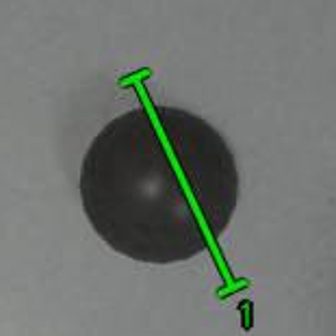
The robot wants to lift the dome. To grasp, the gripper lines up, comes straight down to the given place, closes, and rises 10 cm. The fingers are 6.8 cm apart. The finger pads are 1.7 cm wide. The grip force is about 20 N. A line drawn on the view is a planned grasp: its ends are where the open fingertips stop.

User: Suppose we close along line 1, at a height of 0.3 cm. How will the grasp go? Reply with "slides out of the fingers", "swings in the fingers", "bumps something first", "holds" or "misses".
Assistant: holds
